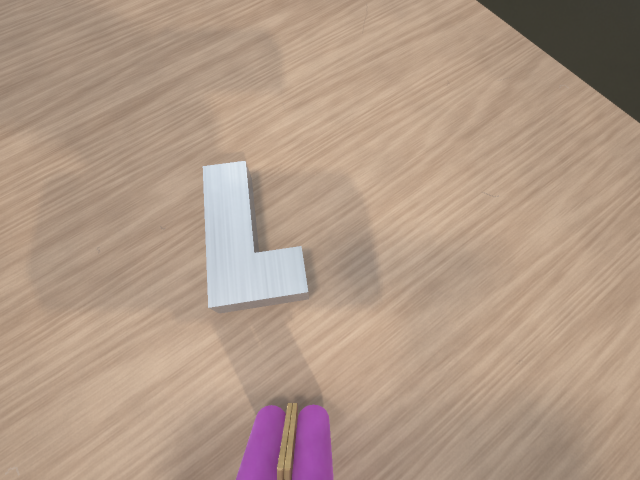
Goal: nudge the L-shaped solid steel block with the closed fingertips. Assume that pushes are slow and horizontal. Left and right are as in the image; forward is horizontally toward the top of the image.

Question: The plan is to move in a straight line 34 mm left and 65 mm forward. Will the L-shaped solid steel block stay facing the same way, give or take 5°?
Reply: No
